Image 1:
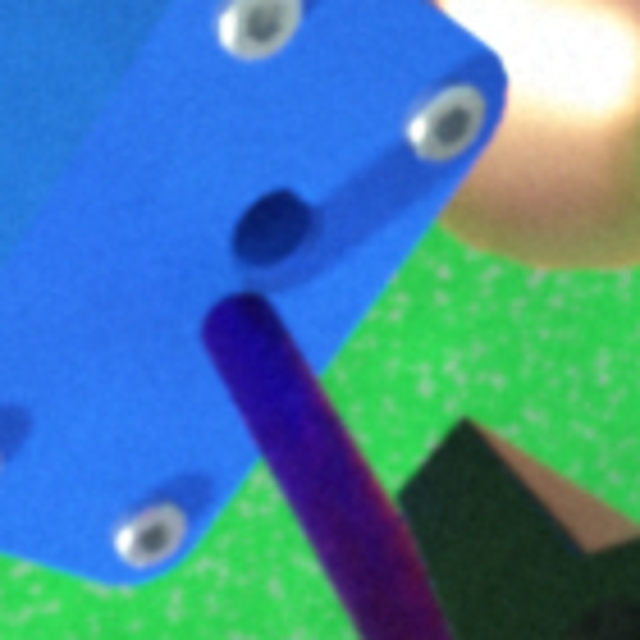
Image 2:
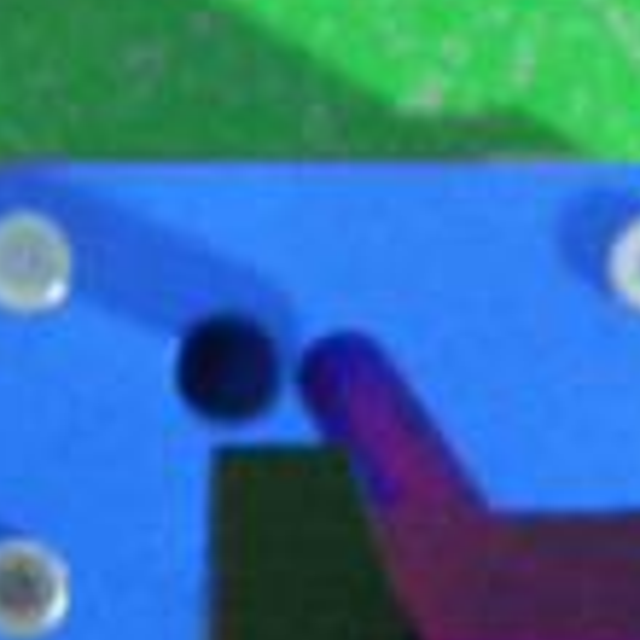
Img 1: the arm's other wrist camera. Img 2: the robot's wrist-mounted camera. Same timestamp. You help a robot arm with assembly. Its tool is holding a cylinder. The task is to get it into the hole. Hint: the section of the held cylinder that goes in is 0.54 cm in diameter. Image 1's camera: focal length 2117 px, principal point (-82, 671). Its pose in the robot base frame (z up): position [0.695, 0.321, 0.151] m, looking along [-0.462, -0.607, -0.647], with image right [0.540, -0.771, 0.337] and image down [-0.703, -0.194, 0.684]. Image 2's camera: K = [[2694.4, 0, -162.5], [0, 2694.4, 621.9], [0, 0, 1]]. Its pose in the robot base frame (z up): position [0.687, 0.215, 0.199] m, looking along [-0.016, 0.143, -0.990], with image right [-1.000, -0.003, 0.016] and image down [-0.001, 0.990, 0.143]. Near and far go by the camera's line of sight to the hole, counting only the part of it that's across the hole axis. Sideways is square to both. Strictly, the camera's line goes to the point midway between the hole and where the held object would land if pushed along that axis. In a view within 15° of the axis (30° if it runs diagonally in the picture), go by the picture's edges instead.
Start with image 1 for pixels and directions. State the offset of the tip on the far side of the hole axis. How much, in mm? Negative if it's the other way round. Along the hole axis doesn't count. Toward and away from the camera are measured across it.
1.4

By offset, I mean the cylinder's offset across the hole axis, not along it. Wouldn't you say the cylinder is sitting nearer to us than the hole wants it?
No

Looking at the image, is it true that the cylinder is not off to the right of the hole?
Yes

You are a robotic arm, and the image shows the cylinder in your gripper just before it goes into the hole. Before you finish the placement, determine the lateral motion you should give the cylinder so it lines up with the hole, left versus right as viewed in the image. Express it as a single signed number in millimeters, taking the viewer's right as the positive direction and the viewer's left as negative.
+6.0 mm

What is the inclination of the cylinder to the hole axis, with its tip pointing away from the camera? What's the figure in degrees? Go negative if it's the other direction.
12

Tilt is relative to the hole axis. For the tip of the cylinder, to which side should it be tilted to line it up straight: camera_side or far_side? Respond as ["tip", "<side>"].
["tip", "camera_side"]

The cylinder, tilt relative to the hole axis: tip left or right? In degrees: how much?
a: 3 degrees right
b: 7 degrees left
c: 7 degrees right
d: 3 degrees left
c

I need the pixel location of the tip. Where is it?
(239, 327)

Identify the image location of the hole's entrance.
(276, 233)

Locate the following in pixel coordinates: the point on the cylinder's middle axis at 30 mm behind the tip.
(386, 586)

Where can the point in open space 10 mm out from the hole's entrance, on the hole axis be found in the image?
(353, 309)

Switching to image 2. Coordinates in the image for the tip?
(344, 377)

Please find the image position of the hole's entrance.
(227, 370)

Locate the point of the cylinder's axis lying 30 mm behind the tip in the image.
(461, 568)

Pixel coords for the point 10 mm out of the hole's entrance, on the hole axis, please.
(243, 380)

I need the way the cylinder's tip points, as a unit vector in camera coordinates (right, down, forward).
[0.00, -0.37, 0.93]

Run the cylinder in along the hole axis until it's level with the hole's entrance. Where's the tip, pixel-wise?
(338, 375)

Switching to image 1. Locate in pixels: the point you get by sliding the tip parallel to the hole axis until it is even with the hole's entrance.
(221, 308)

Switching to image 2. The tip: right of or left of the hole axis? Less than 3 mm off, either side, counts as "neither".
Right

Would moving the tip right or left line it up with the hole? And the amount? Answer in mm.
Left, 6.2 mm
